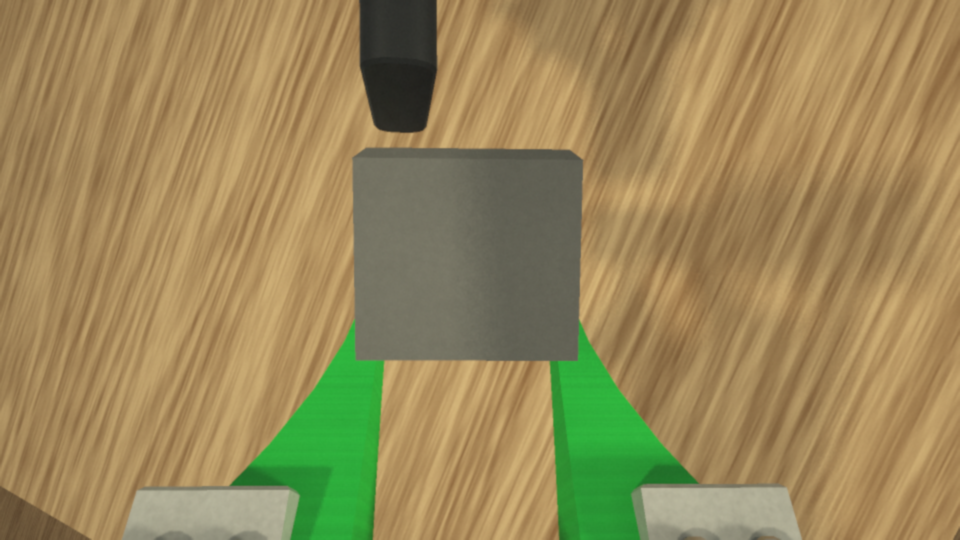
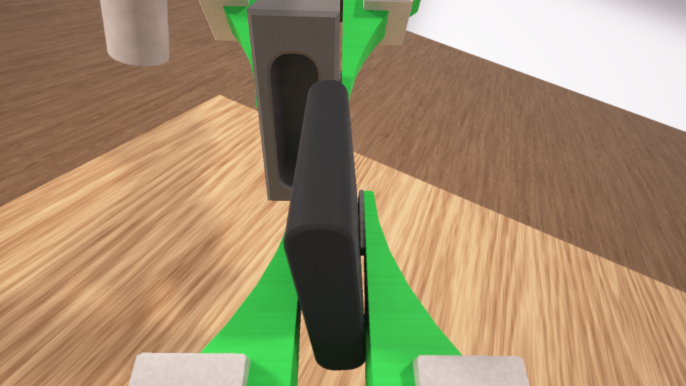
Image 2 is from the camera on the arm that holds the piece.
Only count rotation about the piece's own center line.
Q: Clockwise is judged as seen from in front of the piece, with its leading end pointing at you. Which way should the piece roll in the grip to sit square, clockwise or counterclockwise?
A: Counterclockwise
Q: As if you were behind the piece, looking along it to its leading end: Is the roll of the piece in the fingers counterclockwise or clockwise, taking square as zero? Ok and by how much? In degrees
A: Counterclockwise, 7°
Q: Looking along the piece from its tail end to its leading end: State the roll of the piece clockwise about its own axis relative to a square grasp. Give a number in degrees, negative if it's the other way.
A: -7
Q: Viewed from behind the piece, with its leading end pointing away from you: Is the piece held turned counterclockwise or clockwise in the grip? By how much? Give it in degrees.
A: Counterclockwise, 7°
